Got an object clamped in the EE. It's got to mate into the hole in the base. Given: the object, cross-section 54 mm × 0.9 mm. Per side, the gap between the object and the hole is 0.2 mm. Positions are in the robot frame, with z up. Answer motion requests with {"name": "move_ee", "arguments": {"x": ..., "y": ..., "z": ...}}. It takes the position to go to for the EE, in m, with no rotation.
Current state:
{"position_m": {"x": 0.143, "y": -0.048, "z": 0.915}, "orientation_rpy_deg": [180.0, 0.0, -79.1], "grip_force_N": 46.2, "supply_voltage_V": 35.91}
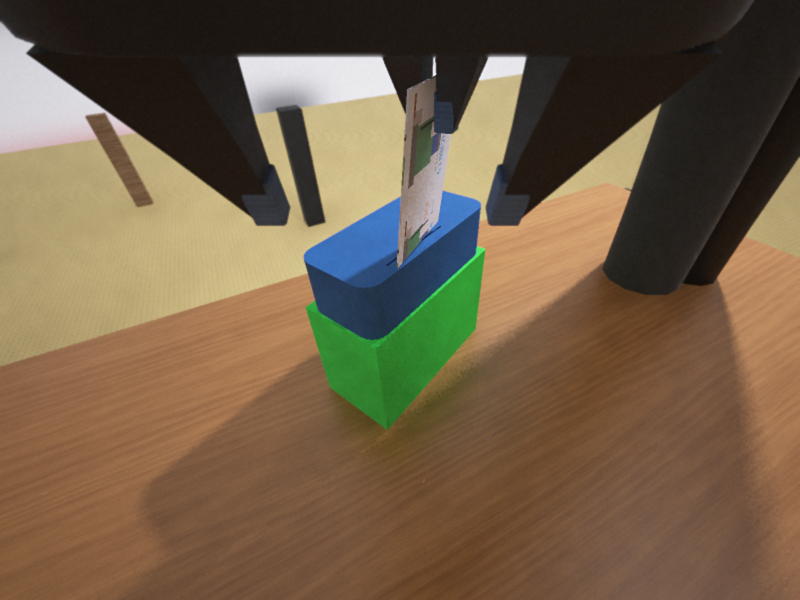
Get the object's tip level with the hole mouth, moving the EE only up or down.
{"name": "move_ee", "arguments": {"x": 0.143, "y": -0.048, "z": 0.911}}
